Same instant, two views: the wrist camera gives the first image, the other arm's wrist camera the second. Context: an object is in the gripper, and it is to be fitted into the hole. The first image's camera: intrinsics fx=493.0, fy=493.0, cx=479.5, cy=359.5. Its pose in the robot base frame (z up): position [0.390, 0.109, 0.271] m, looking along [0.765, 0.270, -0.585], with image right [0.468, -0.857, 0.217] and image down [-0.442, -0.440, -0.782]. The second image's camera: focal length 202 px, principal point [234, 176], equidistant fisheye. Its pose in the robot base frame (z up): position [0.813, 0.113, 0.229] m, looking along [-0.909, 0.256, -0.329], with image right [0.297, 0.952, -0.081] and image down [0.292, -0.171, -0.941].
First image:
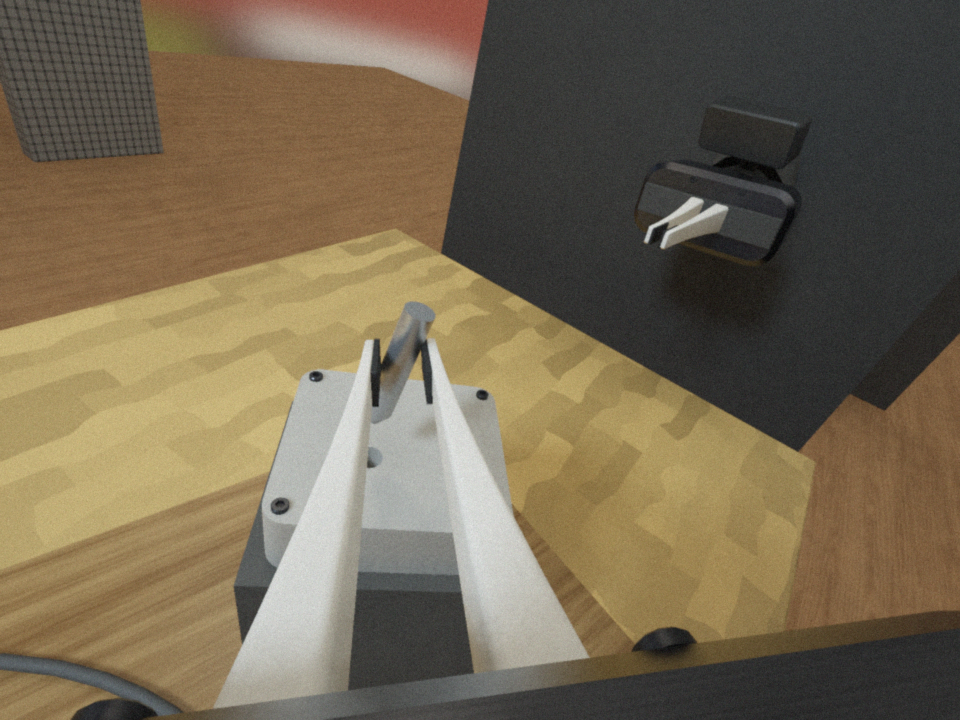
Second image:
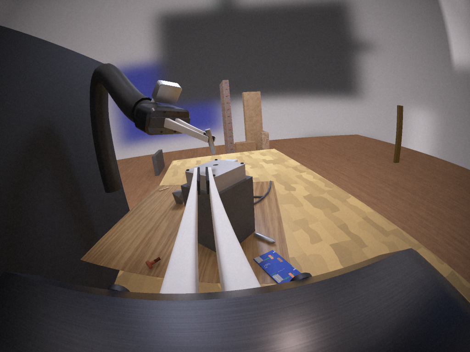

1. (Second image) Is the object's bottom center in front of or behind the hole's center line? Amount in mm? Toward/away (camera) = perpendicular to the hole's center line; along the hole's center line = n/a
Behind, 0.7 mm
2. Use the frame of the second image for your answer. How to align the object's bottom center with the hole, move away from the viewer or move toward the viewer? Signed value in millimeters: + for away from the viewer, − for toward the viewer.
-0.7
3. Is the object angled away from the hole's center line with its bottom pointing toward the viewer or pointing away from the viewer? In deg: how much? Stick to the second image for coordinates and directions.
Away, 8°
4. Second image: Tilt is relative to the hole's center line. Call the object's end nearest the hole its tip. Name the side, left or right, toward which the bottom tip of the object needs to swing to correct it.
left
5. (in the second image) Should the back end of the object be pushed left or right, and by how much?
Right, 8°
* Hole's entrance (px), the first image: [368, 457]
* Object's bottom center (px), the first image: [373, 420]
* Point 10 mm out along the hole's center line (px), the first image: [371, 437]
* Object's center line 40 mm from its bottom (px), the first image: [415, 322]
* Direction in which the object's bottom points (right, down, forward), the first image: [-0.40, 0.74, 0.53]
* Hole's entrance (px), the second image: [215, 164]
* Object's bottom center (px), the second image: [214, 154]
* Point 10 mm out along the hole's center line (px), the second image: [215, 159]
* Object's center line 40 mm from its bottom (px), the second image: [208, 131]
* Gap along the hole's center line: 18.7 mm
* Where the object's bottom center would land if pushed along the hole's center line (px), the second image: [215, 164]
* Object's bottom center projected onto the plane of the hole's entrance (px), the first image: [368, 459]
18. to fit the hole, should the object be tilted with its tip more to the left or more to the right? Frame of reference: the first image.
right
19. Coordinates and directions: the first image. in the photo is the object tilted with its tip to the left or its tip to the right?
left
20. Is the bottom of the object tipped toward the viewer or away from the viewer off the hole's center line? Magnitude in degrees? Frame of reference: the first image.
0°
